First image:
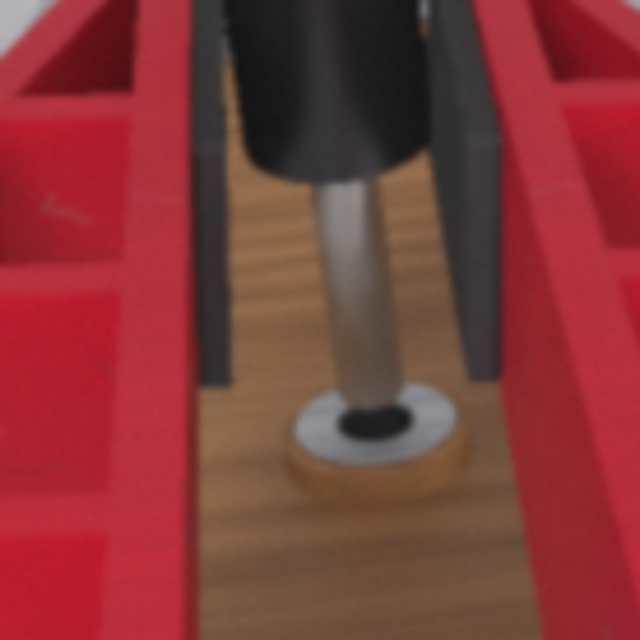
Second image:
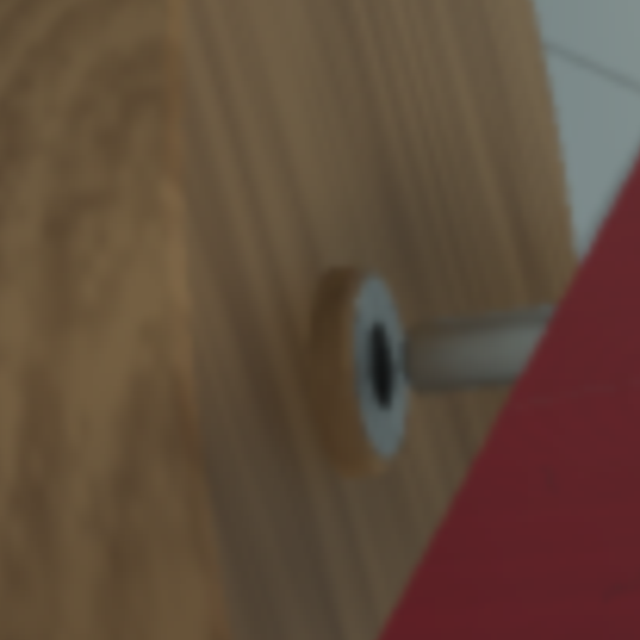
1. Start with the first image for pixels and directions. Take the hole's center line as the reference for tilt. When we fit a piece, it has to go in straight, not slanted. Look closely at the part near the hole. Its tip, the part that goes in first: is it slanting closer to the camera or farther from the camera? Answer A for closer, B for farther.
B
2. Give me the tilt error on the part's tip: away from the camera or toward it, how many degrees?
Away from the camera, 5.2°
